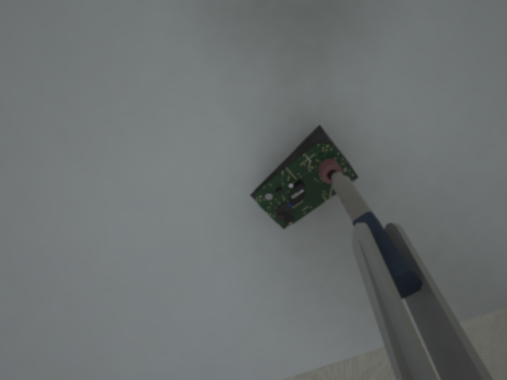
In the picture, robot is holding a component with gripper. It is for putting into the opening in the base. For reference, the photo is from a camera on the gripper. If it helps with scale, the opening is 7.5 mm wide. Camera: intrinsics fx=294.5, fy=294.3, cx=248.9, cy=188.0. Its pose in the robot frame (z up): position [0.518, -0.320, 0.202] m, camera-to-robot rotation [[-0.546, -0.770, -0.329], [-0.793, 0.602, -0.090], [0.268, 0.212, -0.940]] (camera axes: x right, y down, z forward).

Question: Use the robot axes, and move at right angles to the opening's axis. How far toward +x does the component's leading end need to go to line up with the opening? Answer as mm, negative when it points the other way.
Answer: +1.3

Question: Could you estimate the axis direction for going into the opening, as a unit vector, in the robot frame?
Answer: [0.05, -0.35, -0.93]

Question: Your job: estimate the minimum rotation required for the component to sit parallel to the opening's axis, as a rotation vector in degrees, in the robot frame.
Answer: [0, 0, 0]

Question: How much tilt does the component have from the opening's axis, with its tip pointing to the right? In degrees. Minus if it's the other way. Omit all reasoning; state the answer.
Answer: 0.0

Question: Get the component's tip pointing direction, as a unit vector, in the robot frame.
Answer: [0.06, -0.36, -0.93]

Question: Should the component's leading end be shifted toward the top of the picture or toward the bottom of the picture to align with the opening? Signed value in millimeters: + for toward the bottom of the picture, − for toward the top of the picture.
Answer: -0.1

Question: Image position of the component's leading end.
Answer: (337, 176)

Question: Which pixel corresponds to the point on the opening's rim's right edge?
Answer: (338, 174)

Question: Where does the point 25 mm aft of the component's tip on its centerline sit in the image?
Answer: (348, 195)

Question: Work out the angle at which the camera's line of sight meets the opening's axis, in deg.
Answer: 28.6

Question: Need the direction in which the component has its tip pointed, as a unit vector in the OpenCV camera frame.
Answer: [0.00, -0.46, 0.89]

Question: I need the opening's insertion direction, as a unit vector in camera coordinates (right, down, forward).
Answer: [0.00, -0.45, 0.89]

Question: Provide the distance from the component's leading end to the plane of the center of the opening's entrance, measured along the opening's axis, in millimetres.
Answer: 2.7

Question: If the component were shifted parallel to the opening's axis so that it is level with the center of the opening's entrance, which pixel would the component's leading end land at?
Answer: (335, 175)
